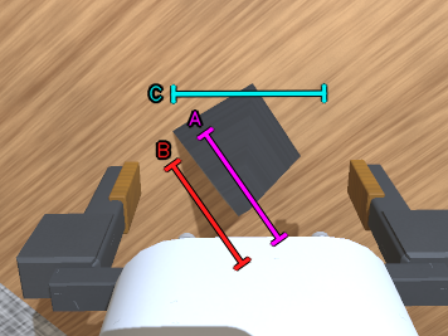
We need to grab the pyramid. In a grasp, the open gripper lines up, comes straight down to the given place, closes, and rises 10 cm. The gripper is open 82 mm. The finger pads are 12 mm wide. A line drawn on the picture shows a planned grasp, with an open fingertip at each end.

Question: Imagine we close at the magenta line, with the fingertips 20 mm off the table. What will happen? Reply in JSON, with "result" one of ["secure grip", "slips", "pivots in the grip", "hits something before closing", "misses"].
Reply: {"result": "secure grip"}
